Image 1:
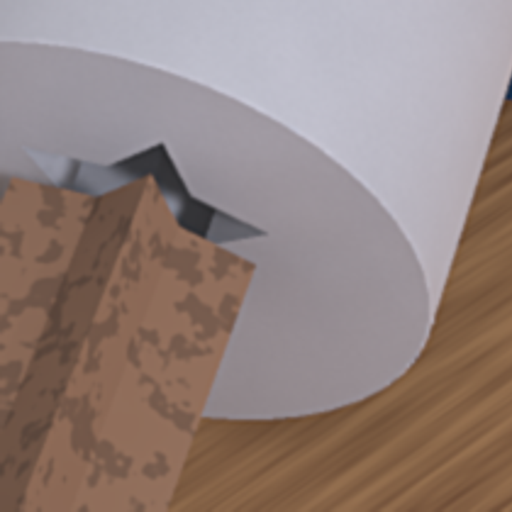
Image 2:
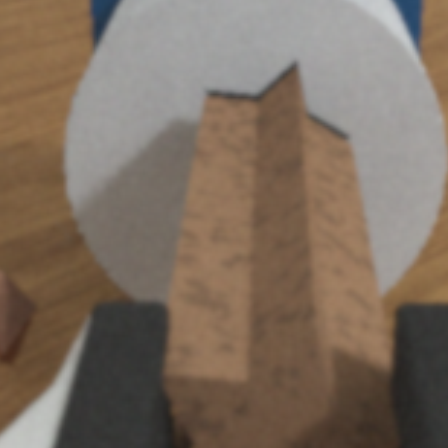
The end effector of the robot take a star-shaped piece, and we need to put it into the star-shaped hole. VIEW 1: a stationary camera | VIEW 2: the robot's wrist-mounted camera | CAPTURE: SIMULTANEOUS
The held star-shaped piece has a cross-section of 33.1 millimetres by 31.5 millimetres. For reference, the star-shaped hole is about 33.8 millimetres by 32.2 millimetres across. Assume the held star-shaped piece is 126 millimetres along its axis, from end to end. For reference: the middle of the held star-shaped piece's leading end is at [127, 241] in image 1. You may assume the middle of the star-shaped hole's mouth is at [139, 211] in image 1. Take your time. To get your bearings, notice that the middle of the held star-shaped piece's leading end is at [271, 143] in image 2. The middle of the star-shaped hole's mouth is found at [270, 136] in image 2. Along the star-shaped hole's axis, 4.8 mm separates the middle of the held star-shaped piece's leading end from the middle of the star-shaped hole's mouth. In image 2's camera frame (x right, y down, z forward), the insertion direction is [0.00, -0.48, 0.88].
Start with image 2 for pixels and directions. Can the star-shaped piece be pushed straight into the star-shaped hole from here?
Yes. It's lined up and straight, so push it straight in.
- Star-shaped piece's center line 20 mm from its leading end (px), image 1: [77, 368]
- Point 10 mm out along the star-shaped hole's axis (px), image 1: [115, 273]
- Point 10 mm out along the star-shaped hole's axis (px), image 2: [271, 150]
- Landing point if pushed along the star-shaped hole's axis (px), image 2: [270, 137]
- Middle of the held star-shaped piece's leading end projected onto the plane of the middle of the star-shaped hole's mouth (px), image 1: [139, 211]
